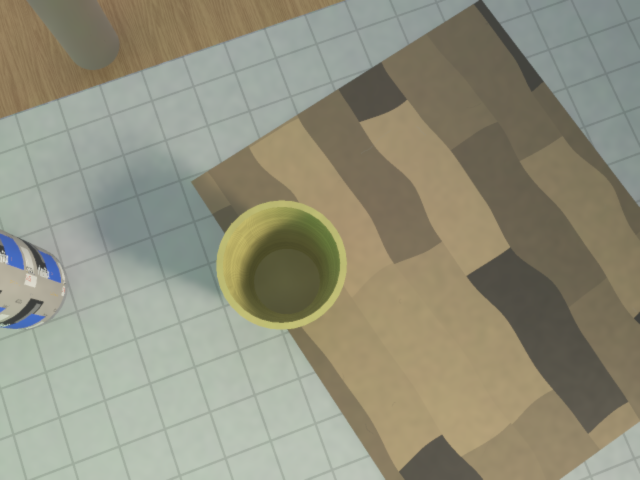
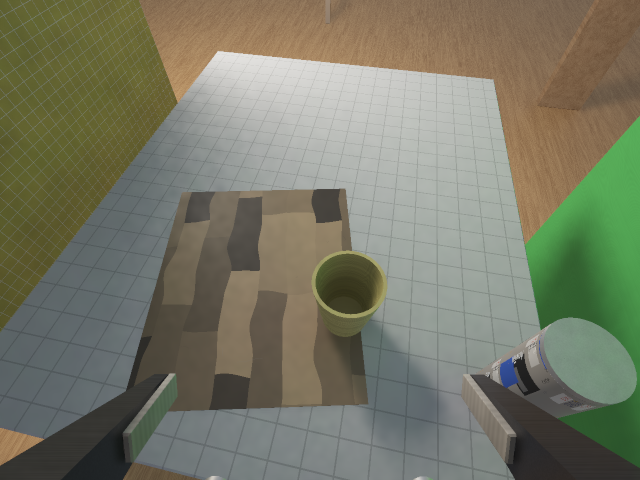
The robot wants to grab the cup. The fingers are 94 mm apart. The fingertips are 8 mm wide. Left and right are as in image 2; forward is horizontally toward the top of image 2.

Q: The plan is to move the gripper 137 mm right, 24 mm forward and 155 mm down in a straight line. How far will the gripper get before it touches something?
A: About 147 mm
